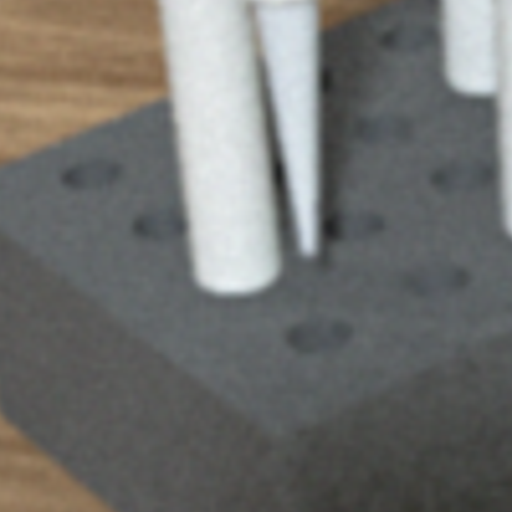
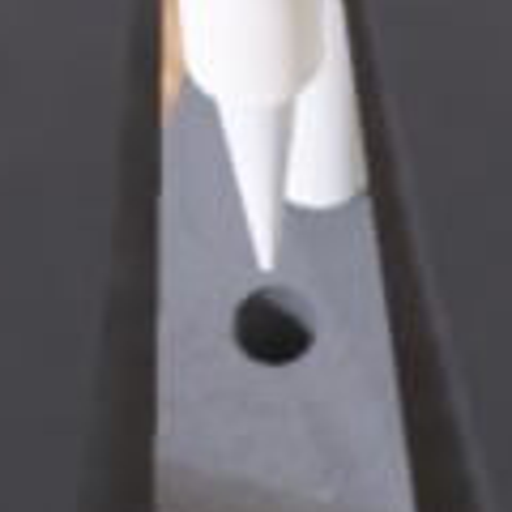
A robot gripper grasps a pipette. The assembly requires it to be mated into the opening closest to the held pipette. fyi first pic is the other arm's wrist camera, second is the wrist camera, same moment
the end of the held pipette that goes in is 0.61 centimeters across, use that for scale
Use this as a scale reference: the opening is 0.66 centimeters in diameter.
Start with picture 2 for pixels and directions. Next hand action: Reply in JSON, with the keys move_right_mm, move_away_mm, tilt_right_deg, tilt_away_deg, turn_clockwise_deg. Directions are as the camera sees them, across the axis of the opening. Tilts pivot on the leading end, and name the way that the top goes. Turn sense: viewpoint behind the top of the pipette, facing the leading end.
{"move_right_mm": 0.1, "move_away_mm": -0.2, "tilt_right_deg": 0, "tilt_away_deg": 0, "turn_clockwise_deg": 0}
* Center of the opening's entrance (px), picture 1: [320, 334]
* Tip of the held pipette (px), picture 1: [309, 250]
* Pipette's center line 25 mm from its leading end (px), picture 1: [286, 11]
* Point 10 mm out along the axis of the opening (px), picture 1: [311, 247]
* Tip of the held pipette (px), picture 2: [268, 262]
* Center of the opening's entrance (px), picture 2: [275, 325]
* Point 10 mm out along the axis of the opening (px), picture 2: [270, 262]
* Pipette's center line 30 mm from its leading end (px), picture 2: [254, 30]
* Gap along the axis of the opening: 9.7 mm
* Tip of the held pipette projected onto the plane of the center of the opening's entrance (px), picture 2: [273, 323]
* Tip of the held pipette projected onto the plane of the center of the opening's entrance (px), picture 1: [318, 335]
